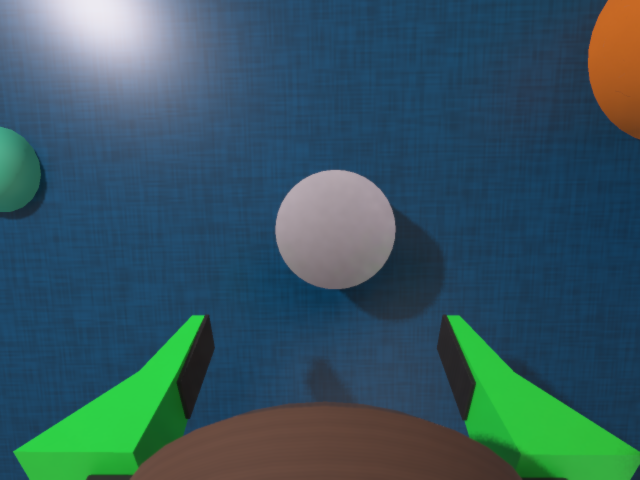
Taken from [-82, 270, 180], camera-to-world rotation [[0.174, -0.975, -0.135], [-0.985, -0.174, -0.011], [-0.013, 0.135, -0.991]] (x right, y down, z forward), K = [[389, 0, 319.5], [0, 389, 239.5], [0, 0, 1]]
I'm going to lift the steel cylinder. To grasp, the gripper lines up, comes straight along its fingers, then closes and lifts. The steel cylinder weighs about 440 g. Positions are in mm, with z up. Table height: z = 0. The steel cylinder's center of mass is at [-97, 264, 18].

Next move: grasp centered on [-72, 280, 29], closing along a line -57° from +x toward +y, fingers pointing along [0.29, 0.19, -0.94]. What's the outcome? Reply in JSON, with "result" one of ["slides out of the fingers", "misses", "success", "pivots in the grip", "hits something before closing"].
{"result": "slides out of the fingers"}
